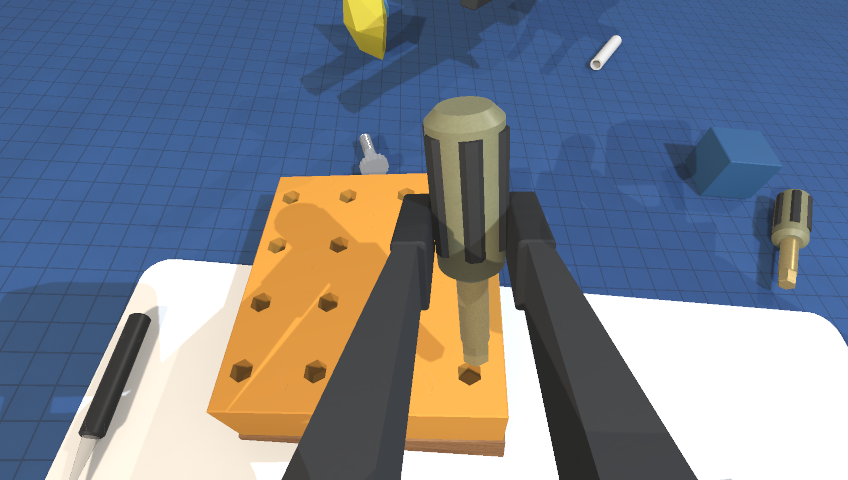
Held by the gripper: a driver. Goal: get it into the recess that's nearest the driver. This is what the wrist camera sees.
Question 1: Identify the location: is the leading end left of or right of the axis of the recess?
right

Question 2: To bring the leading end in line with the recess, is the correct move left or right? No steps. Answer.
left

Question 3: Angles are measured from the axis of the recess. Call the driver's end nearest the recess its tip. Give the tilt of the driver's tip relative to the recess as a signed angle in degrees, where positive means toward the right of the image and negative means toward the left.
+3°

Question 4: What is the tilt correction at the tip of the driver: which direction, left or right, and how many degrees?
Left, 3°

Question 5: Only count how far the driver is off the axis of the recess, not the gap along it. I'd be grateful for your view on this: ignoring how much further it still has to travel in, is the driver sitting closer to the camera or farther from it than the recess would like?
closer

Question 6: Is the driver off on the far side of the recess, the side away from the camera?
No

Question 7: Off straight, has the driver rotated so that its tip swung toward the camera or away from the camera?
Toward the camera

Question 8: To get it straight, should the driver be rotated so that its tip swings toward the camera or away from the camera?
Away from the camera

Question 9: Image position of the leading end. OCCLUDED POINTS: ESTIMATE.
(476, 357)

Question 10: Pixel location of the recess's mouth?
(469, 373)

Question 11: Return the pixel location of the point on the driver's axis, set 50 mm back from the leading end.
(470, 238)

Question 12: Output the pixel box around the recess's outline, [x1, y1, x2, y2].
[458, 361, 480, 385]

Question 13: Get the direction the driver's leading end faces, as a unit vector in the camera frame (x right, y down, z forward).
[0.10, 0.82, 0.56]

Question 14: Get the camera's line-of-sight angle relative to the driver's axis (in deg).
41 degrees

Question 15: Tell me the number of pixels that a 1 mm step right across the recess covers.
2.6

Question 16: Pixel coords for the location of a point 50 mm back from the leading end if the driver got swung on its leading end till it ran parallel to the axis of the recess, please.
(479, 281)

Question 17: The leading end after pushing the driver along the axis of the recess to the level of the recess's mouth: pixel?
(475, 378)

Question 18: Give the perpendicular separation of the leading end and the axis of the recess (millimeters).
3.1 mm
